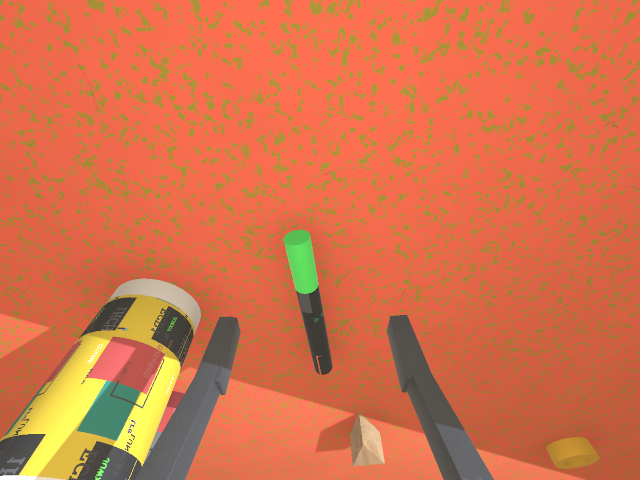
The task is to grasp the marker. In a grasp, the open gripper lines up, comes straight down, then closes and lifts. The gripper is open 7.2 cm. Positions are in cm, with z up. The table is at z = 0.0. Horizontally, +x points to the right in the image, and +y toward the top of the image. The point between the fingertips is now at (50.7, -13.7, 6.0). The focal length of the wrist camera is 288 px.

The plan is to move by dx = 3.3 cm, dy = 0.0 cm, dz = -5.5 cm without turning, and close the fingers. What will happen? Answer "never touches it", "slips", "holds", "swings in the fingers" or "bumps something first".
bumps something first

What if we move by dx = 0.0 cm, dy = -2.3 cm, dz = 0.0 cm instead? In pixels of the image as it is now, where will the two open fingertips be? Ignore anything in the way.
(246, 352) and (382, 350)

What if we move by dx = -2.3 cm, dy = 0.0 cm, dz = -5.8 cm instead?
(221, 250) and (333, 250)

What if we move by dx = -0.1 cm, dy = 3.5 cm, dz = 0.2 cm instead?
(221, 273) and (399, 272)

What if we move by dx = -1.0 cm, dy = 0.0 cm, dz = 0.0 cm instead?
(217, 324) and (366, 323)

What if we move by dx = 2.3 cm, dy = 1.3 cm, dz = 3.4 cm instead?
(277, 378) and (474, 376)

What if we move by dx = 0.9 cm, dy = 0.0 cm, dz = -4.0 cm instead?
(268, 268) and (389, 267)

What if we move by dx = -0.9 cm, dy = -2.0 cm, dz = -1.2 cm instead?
(233, 330) and (363, 329)
